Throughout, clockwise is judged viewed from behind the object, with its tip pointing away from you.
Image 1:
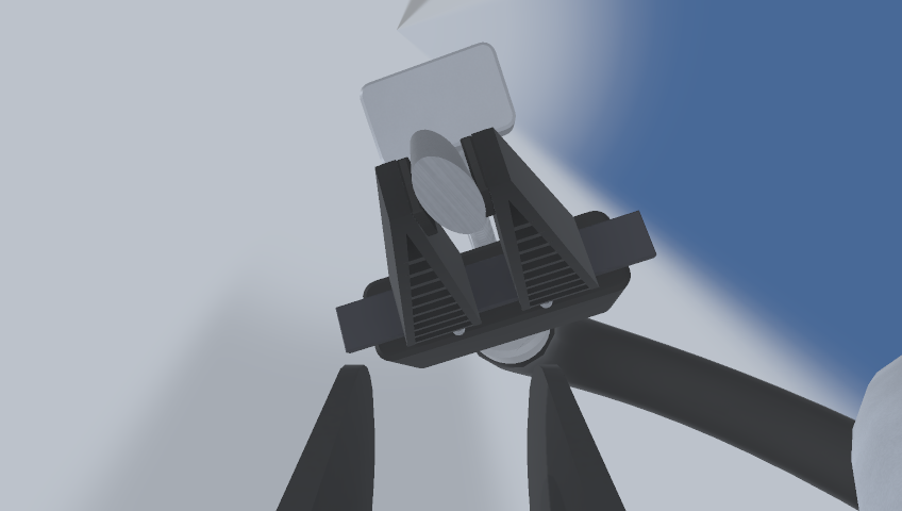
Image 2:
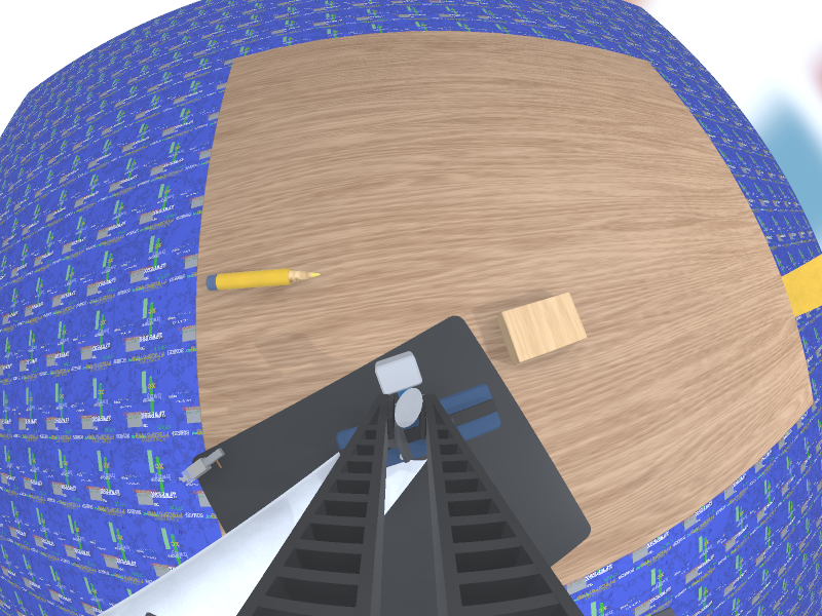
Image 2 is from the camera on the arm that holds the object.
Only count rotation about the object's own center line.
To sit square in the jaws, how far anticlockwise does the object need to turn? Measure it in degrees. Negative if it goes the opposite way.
22
